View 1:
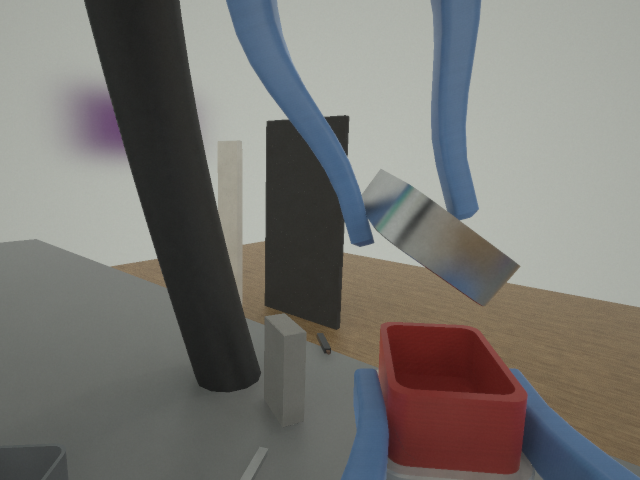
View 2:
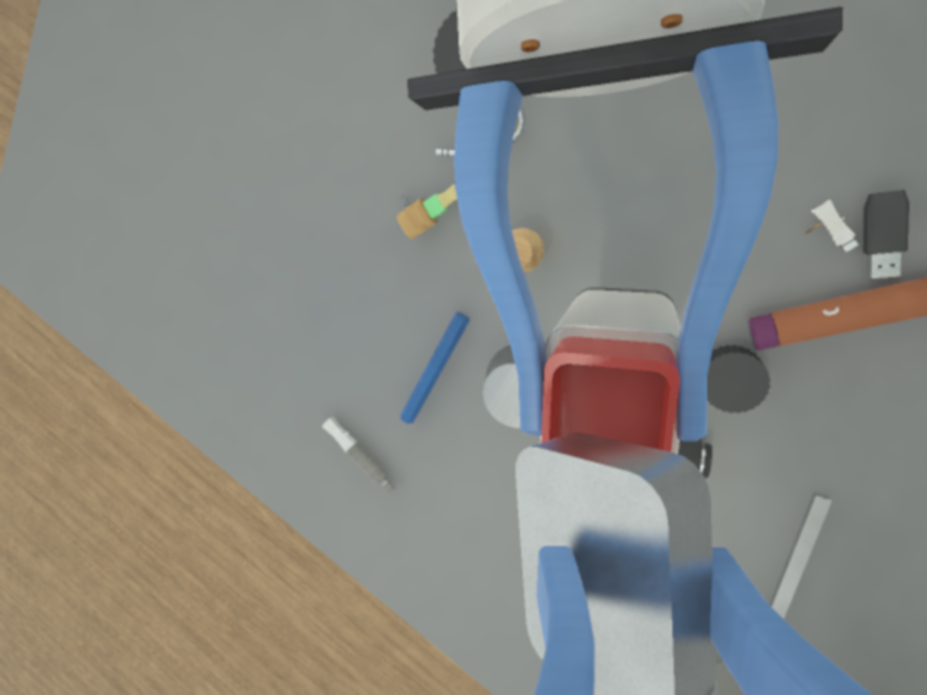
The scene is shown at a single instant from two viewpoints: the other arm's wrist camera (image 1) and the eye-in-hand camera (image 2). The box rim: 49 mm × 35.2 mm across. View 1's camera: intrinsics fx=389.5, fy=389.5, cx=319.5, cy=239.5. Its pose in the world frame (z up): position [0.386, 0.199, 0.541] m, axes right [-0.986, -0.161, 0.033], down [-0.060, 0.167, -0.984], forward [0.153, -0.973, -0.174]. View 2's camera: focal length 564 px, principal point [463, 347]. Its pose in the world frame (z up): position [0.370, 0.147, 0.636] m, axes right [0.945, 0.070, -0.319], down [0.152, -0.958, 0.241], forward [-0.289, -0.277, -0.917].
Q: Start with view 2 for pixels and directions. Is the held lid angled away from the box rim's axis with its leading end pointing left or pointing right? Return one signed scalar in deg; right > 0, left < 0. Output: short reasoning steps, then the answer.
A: Leading end at [629, 556]
10 mm back along its center line: [601, 572]
If it were straight, that would be at [628, 583]
The difference has a component of 27.8 px left
At about 4.86 px/mm, that's 27.8 / 4.86 = 5.7 mm
Its back end leans asin(5.7 / 10) = 35° that way, so its leading end points right
So: 35
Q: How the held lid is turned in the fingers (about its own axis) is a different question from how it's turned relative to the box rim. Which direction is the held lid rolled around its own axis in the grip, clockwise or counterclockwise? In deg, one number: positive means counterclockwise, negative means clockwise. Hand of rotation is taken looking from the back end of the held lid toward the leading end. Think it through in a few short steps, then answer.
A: Across its leading end, its midline runs from [624, 441] to [634, 664]
Square in the fingers, that would run from [639, 446] to [620, 655]
So it's rolled about 8° counterclockwise
So: 8
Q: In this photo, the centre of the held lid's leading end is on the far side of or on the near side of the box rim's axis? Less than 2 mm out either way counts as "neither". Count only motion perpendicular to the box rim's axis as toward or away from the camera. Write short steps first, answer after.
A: View 2: leading end at [629, 556], box rim at [604, 441]
View 1: leading end at [411, 246], box rim at [440, 353]
Let g be the gap along the axis, d the offset away from view 2's camera, and s the offset to the right in view 2
s ≈ 8.7 mm
In view 2 it looks 24.6 mm out along the axis: 0.4 g + 0.92 d - 0.06 s = 24.6
In view 1 it looks 32.9 mm out along the axis: 0.91 g + 0.41 d - 0.09 s = 32.9
Solving: g = 30.7 mm, d = 13.9 mm
So: far side
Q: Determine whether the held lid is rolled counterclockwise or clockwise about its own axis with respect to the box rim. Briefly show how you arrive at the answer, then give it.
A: Across its leading end, its midline runs from [624, 441] to [634, 664]
Matched to the box rim, that would run from [640, 446] to [619, 654]
So it's rolled about 9° counterclockwise
So: counterclockwise
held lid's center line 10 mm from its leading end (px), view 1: [430, 222]
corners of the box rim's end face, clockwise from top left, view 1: [379, 321], [476, 325], [535, 403], [389, 394]
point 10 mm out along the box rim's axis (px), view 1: [442, 323]
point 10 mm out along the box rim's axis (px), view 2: [602, 456]
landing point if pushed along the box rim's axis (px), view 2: [632, 492]
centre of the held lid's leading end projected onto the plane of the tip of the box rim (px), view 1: [407, 333]
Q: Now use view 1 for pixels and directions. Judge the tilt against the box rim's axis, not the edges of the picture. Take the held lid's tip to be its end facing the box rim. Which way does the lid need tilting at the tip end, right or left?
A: Right
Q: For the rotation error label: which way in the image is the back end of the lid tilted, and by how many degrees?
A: Right, 34°
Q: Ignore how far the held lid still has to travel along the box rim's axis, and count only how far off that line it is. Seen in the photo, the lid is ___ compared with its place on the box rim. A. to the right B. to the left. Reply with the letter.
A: B
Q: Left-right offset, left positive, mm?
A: 11.0 mm
